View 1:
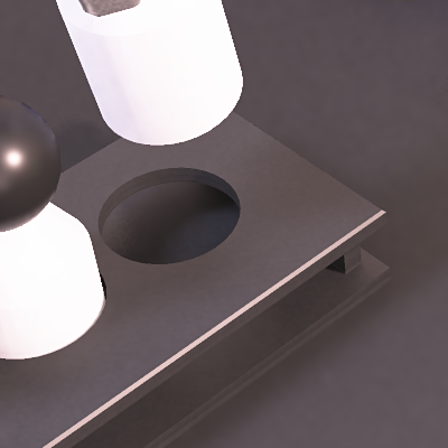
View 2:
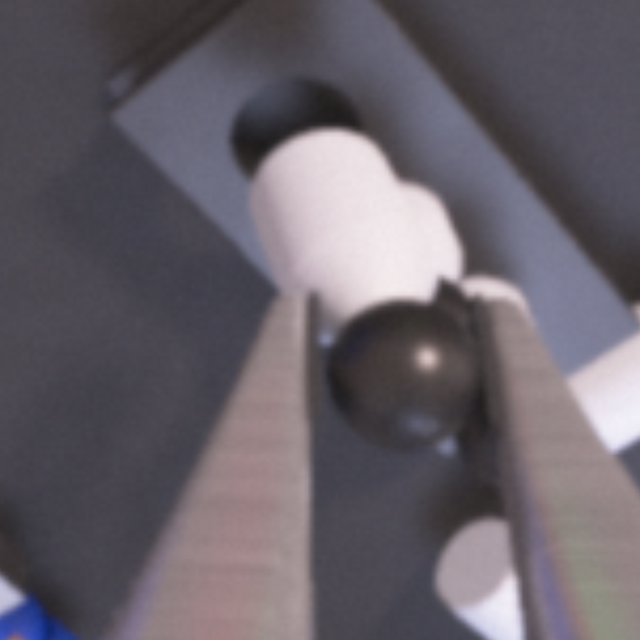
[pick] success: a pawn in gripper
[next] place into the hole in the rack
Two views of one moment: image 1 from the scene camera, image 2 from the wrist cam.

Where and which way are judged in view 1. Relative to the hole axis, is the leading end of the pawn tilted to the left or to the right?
right
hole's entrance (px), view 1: x=169, y=214
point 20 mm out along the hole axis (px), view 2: x=314, y=210
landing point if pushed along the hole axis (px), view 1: x=194, y=213
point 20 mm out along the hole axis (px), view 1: x=146, y=96

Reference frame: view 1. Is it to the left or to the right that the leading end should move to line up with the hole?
left

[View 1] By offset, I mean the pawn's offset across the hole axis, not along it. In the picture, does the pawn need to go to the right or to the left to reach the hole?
It needs to go to the left.
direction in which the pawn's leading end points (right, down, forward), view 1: [0.08, 0.62, 0.78]
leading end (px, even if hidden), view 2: x=318, y=190
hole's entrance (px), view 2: x=296, y=138
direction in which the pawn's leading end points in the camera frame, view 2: [-0.18, -0.56, 0.81]

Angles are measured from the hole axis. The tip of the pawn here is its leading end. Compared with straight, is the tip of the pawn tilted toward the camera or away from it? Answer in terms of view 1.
The tip is tilted 7.2° away from the camera.

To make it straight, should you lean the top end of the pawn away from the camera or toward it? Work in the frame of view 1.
away
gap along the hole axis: 20.4 mm
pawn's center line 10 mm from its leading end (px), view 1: x=152, y=35
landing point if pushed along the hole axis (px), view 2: x=299, y=117
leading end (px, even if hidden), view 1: x=172, y=93
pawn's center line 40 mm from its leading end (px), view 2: x=423, y=415

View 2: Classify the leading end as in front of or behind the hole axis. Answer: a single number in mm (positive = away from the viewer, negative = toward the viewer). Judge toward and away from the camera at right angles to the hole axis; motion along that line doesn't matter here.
-3.0

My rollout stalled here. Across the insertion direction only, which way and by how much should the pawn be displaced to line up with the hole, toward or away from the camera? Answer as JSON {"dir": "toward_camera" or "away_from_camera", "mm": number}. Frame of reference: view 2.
{"dir": "away_from_camera", "mm": 3.0}

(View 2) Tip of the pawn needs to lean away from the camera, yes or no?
Yes
